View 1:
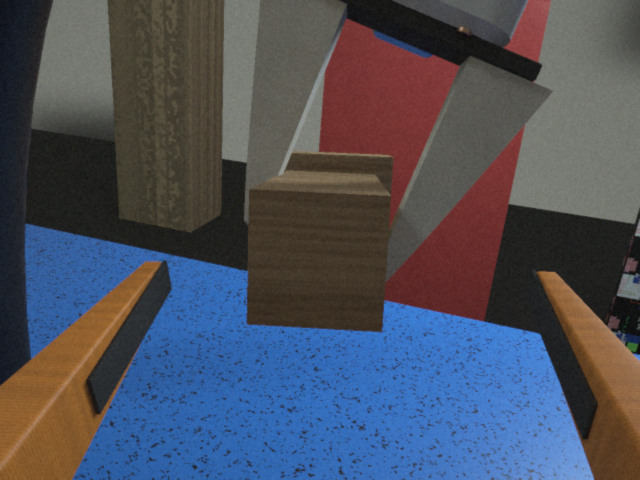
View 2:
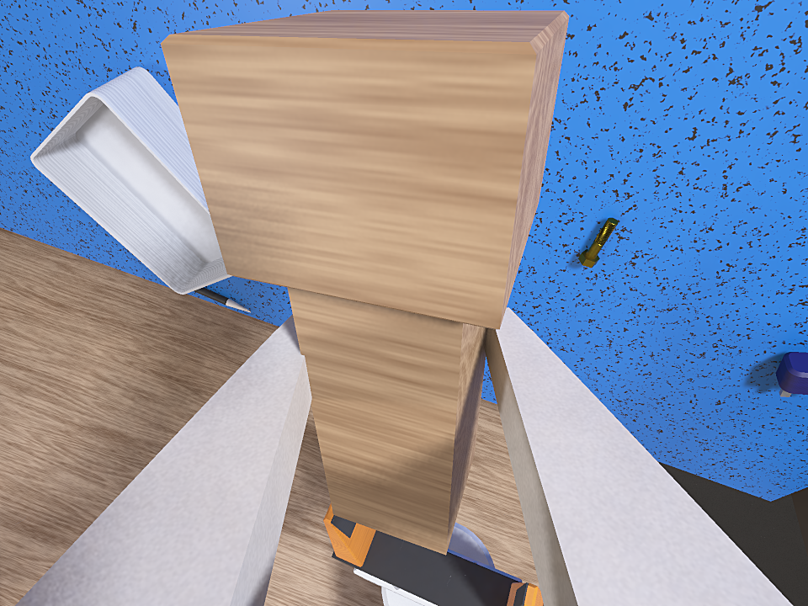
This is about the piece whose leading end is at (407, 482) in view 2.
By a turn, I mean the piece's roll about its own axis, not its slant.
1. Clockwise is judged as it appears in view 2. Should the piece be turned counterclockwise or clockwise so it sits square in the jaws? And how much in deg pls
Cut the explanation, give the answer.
20 deg counterclockwise
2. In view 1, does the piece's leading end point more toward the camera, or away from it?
toward
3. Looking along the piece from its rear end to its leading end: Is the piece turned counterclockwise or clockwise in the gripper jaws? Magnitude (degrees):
20 deg clockwise
